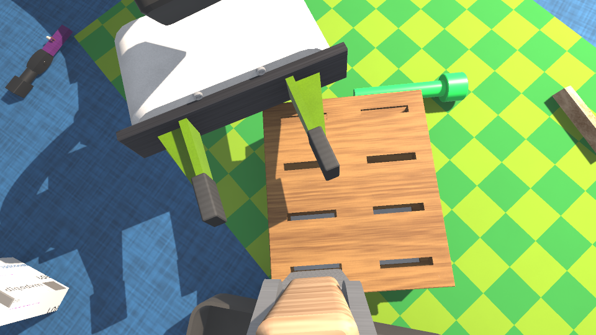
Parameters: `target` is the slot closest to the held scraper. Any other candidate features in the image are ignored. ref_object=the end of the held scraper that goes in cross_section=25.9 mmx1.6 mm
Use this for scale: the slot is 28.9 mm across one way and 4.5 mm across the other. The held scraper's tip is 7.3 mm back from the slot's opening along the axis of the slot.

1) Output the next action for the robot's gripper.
It's lined up and straight, so guide it straight in.
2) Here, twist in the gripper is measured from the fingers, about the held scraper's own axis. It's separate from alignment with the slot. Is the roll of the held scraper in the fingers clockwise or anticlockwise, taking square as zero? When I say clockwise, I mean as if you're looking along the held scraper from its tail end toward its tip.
anticlockwise
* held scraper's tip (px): (315,271)
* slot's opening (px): (316,269)
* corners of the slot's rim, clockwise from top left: (290,266), (341,263), (342,271), (290,275)
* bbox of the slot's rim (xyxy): [290, 263, 342, 275]
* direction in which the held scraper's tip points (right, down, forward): [0.07, 0.22, 0.97]
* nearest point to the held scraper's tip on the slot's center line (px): (315,270)
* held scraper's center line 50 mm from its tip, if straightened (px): (314,283)
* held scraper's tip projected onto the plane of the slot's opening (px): (316,269)
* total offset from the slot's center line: 0.3 mm
